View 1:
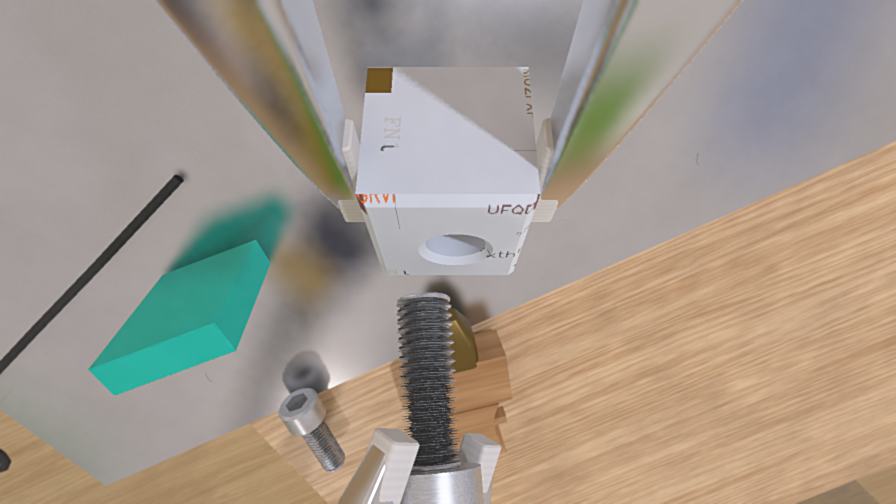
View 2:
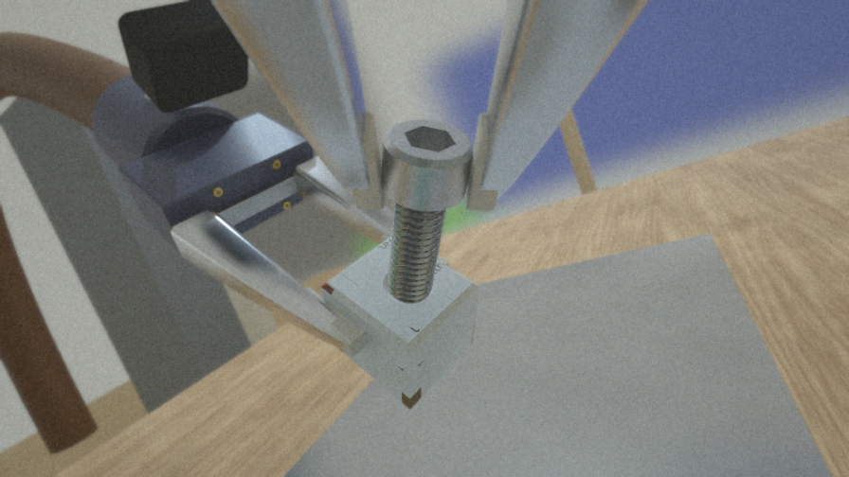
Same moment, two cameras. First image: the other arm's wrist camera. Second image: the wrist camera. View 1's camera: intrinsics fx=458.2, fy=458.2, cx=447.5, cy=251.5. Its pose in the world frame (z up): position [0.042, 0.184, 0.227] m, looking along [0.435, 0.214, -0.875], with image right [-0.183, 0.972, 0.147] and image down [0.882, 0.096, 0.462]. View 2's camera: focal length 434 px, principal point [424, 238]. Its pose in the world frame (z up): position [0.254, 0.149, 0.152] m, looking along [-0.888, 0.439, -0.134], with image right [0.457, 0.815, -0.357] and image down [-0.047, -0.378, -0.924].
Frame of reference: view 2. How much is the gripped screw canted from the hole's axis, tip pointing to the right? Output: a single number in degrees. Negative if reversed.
-6.1
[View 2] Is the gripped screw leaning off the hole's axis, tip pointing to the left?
Yes
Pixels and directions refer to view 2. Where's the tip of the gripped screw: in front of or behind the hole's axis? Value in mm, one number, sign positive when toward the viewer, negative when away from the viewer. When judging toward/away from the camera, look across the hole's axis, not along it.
12.8
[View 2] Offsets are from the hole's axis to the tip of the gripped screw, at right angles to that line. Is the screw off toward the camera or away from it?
toward
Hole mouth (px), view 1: [455, 250]
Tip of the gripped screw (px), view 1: [423, 298]
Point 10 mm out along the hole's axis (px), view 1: [455, 284]
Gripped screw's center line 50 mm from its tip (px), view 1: [433, 492]
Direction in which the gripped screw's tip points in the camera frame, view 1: [-0.07, -0.94, 0.34]
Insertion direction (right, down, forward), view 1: [0.00, -0.91, 0.41]
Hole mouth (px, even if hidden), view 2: [409, 282]
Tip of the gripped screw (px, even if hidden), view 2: [409, 288]
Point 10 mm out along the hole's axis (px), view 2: [408, 265]
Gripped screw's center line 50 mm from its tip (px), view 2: [425, 168]
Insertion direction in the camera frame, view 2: [-0.01, 0.75, 0.66]
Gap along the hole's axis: 11.2 mm
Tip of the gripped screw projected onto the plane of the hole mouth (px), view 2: [409, 308]
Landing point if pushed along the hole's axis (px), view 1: [424, 263]
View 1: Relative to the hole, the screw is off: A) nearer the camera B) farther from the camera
B
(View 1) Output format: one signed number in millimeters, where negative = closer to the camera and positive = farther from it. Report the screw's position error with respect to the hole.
9.0
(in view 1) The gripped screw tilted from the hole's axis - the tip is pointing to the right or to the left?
Left
